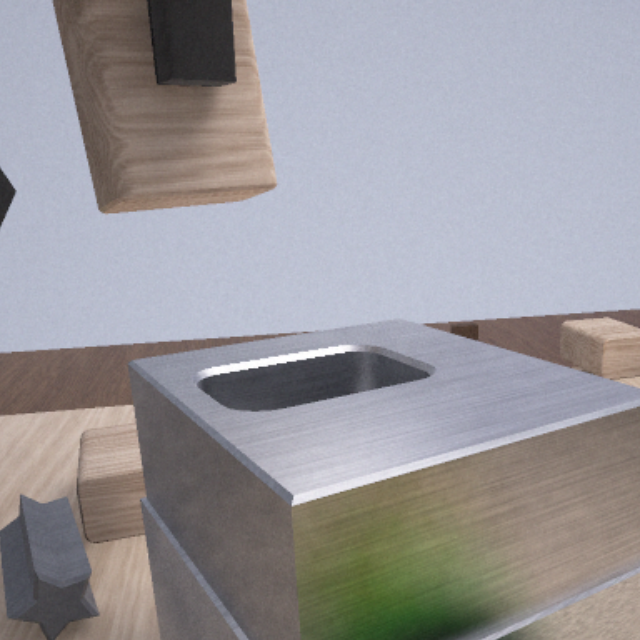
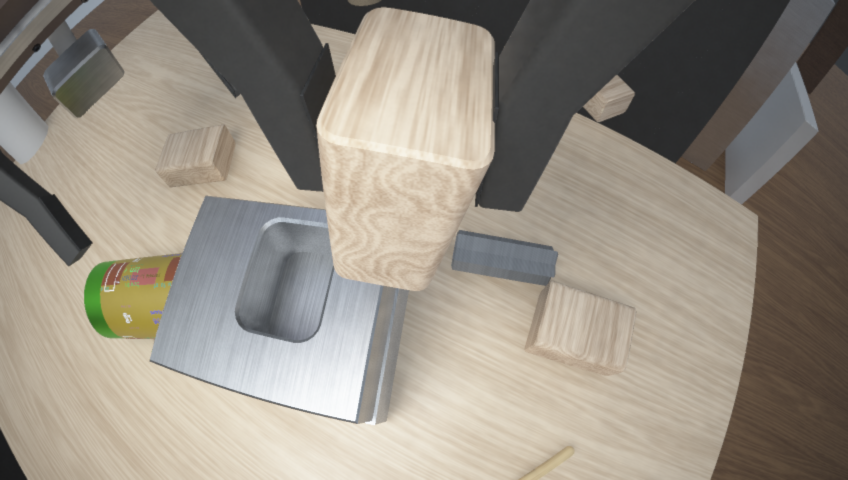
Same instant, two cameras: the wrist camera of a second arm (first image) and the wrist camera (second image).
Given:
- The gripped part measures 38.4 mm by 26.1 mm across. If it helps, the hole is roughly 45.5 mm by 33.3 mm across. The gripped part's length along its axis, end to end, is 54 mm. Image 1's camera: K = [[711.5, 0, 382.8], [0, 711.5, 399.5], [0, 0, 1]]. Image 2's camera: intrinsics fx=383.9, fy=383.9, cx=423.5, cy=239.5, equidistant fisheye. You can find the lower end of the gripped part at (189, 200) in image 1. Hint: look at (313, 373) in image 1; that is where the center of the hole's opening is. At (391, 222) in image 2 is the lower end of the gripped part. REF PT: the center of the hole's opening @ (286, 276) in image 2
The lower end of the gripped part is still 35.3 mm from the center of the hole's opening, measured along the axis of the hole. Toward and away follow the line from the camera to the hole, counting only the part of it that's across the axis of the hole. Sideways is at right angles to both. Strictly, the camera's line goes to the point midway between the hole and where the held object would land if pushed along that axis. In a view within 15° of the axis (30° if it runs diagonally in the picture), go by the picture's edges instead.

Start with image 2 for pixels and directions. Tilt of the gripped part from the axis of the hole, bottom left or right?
left
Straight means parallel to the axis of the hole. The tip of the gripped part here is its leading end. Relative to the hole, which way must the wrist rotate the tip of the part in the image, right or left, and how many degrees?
Right, 9 degrees
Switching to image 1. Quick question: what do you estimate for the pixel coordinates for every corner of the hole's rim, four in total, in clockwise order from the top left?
(186, 373), (364, 343), (444, 372), (243, 414)
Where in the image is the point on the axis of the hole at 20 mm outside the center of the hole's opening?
(308, 280)
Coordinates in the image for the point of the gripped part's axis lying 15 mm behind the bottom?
(176, 136)
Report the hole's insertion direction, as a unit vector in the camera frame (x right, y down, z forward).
[0.02, 0.95, 0.31]
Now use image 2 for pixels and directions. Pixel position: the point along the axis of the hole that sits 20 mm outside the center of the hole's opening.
(267, 255)
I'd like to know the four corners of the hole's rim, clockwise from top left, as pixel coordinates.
(266, 218), (341, 228), (313, 343), (233, 324)
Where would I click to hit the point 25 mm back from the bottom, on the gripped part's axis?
(401, 169)
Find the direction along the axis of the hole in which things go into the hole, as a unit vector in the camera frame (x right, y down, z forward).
[0.01, 0.43, 0.90]
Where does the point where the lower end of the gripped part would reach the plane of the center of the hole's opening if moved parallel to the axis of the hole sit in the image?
(399, 267)
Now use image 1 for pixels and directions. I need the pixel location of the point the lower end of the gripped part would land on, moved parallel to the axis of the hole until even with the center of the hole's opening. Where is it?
(204, 343)
